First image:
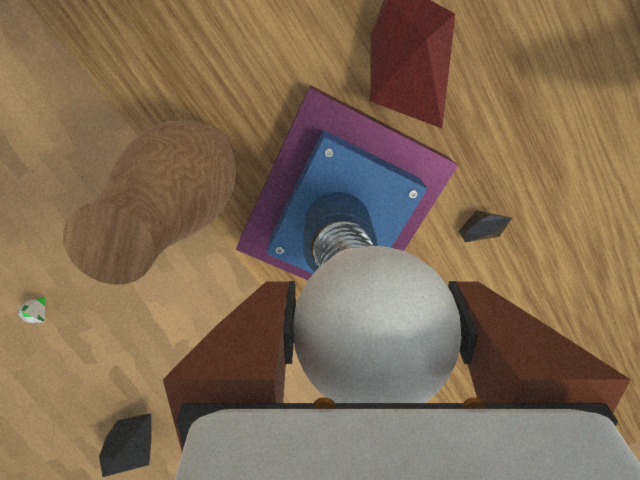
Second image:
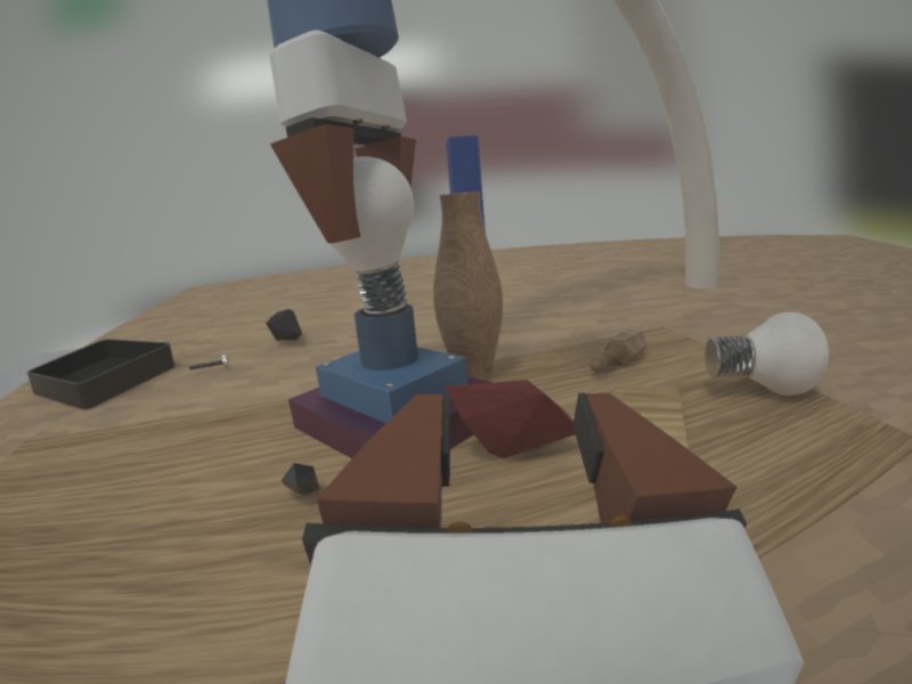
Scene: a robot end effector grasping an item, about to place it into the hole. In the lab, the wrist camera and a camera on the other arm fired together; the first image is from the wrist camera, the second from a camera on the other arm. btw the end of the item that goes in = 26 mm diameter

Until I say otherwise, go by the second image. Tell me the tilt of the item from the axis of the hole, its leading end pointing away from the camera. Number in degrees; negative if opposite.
6

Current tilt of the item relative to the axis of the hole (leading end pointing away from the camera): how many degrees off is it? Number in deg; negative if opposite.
6

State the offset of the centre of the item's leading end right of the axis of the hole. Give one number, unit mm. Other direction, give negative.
1.9

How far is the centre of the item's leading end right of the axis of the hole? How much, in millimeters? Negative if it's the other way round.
1.9
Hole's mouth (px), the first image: [340, 248]
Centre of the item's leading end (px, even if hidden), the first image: [341, 246]
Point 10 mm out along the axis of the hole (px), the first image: [341, 258]
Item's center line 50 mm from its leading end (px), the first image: [369, 313]
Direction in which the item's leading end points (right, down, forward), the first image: [-0.15, -0.45, 0.88]
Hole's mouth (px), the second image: [383, 310]
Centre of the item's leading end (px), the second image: [386, 306]
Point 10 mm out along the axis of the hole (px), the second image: [381, 292]
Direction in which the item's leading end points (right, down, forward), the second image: [0.17, 0.89, 0.42]
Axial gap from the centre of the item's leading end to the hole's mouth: 1.9 mm
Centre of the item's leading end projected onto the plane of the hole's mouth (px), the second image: [386, 310]
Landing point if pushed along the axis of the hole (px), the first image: [340, 244]

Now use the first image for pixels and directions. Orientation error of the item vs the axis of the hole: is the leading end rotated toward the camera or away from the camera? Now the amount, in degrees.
Toward, 4°

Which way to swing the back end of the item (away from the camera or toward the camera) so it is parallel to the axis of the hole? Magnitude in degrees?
Toward, 4°
